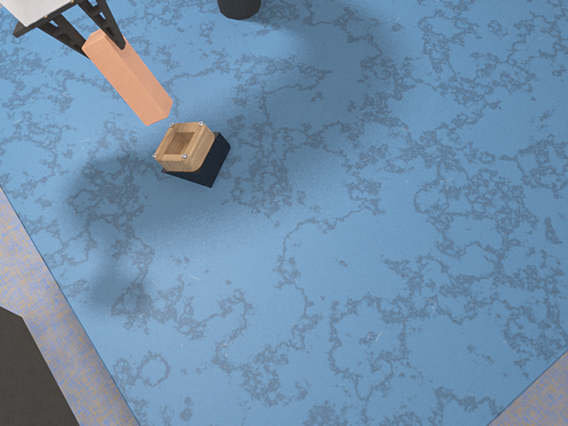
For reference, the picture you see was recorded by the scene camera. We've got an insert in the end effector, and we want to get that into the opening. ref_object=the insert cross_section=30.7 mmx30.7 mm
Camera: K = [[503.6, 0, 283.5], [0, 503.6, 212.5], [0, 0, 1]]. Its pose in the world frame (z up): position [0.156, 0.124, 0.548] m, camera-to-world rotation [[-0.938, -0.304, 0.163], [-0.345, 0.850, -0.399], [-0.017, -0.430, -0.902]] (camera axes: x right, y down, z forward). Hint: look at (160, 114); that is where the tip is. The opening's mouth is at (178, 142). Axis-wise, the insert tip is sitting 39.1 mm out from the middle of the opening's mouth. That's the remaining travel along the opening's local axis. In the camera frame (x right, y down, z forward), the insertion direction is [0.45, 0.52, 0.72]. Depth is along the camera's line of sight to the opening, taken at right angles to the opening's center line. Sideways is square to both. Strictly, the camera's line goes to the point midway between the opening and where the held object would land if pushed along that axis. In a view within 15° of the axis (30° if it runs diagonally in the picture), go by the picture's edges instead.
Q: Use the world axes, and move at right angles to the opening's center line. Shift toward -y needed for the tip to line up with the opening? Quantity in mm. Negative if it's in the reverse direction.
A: -11.0
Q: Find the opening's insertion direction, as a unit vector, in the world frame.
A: [-0.47, 0.00, -0.88]
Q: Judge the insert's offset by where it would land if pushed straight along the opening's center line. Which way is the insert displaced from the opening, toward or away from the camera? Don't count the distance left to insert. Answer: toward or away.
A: away
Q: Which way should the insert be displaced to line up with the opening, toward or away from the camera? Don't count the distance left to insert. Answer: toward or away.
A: toward
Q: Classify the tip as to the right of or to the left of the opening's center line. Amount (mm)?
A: 7.4 mm right
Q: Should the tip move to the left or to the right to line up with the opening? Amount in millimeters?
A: 7.4 mm left
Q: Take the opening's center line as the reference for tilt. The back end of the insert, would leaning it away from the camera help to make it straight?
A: No
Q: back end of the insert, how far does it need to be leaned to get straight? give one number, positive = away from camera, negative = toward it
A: -6°
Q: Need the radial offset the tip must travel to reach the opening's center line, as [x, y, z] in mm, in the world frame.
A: [-3.5, 11.0, 1.8]
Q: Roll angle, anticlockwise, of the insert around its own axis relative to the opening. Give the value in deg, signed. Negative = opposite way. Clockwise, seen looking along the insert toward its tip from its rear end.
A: 23
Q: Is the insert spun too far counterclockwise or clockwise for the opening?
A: Counterclockwise
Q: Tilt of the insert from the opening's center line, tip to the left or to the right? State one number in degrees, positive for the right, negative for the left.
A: -5
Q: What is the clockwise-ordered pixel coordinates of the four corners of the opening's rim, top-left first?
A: (175, 132), (194, 131), (182, 153), (163, 153)
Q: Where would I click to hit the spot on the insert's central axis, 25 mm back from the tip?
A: (147, 97)
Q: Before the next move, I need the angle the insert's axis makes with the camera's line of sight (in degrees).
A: 68
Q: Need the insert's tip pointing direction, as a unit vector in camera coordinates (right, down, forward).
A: [0.45, 0.63, 0.63]
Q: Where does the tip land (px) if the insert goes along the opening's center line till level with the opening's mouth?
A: (180, 135)
